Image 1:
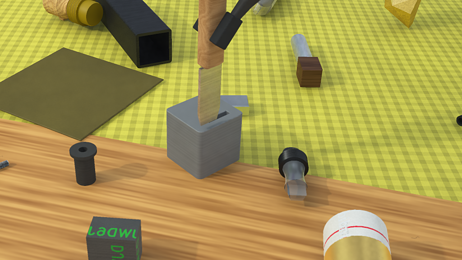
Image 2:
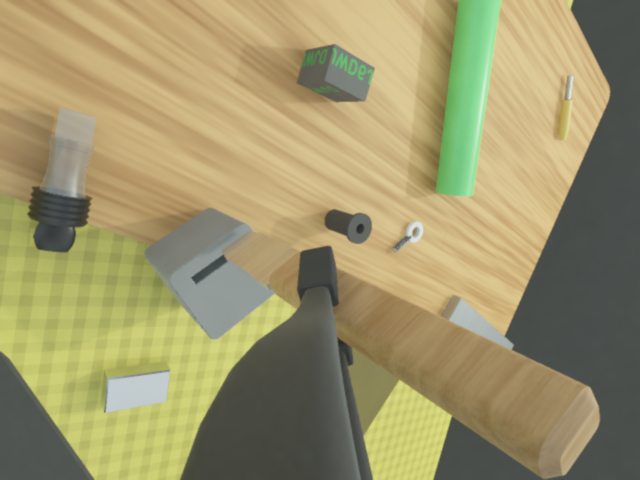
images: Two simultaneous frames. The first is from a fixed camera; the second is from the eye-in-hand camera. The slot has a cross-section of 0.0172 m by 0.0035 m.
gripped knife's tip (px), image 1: [208, 122]
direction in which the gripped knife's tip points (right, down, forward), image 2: [-0.57, -0.24, 0.79]
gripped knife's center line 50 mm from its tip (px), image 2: [310, 285]
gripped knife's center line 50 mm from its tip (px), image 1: [211, 45]
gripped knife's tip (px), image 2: [235, 241]
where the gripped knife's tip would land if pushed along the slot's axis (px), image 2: [232, 240]
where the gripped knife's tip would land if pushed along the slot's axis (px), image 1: [208, 125]
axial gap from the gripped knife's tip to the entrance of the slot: 0.27 cm
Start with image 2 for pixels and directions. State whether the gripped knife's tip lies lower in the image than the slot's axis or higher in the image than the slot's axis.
higher
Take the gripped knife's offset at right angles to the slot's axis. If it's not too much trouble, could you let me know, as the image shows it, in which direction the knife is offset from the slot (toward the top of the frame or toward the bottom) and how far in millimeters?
Toward the top of the frame, 9.0 mm
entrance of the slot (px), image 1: [217, 116]
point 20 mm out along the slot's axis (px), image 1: [218, 87]
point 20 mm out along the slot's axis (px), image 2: [235, 284]
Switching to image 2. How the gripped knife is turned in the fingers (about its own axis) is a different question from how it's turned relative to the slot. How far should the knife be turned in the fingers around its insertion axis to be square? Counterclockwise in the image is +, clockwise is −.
-10.6°
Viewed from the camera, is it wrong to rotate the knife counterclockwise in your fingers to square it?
Yes
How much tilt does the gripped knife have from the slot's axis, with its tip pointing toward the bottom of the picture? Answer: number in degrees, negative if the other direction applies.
+0.2
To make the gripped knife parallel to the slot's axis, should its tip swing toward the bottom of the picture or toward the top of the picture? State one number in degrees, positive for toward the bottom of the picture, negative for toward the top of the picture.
-0.2
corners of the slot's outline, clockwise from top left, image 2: [191, 277], [229, 250], [234, 257], [196, 284]
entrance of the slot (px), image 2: [213, 267]
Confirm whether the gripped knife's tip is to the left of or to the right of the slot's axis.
right
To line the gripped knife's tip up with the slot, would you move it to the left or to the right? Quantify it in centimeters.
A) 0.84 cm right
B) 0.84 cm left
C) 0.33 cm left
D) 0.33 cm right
B
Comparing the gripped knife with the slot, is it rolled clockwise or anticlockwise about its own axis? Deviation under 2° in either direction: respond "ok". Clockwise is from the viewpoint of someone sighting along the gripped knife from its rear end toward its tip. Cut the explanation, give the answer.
ok
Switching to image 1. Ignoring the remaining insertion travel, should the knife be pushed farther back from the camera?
Yes.
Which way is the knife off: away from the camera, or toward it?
toward
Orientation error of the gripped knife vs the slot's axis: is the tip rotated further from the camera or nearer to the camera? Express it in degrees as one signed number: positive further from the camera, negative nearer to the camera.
+0.2
